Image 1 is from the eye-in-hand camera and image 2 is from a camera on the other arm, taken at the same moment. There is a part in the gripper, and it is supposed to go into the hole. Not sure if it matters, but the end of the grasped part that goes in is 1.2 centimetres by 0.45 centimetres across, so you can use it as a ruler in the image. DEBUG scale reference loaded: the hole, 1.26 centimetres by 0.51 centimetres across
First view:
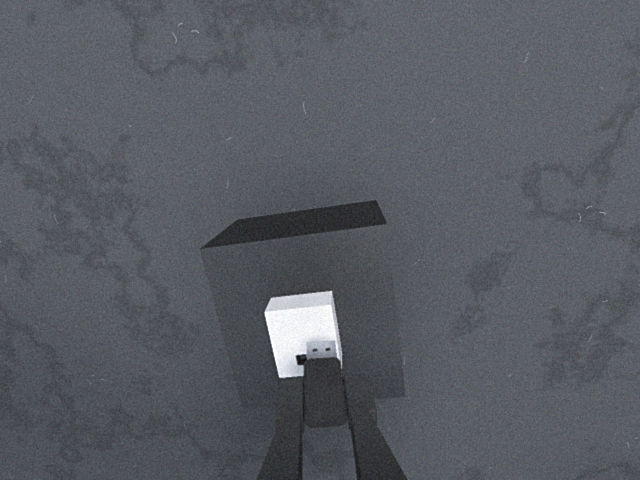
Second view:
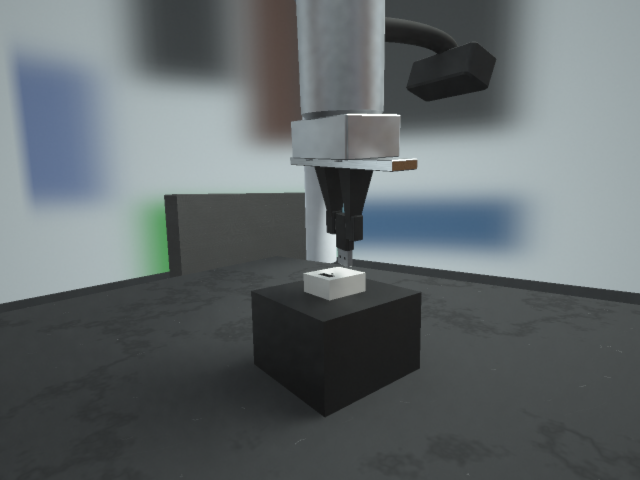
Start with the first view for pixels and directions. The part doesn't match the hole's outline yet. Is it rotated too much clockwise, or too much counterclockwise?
It's rotated too much clockwise.
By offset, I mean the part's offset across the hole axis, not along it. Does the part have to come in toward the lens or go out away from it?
out
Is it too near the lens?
Yes
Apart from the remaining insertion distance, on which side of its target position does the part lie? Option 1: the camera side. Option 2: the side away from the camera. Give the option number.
1
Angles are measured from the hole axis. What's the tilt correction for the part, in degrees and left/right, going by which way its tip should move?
7° right
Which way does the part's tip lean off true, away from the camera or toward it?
Toward
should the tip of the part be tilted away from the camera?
yes
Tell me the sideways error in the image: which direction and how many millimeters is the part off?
Right, 4 mm
